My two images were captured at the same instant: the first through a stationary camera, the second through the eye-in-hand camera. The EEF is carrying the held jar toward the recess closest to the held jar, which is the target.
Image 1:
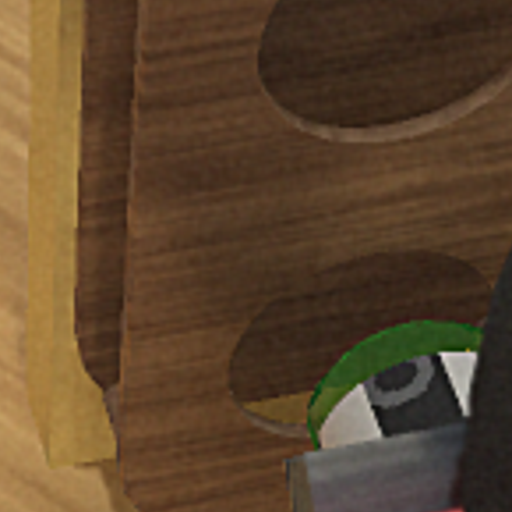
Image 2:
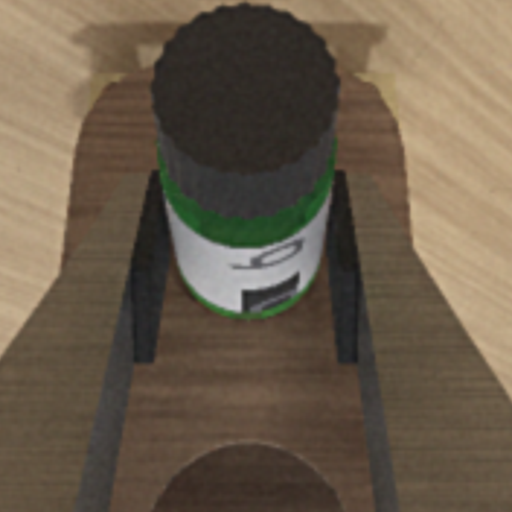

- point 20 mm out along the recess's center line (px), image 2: (248, 172)
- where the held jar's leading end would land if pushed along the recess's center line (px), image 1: (370, 301)
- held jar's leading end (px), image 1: (401, 378)
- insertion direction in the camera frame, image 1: [-0.26, -0.79, 0.55]
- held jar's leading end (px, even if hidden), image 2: (248, 248)
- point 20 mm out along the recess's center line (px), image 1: (423, 501)
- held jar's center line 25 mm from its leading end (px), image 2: (247, 180)
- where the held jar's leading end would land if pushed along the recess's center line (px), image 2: (249, 271)
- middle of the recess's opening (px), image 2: (250, 224)
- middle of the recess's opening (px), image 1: (362, 347)
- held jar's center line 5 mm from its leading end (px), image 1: (416, 417)
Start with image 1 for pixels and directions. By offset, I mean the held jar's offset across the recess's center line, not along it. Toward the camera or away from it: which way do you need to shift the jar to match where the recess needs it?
Away
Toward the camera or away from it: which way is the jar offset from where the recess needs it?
Toward
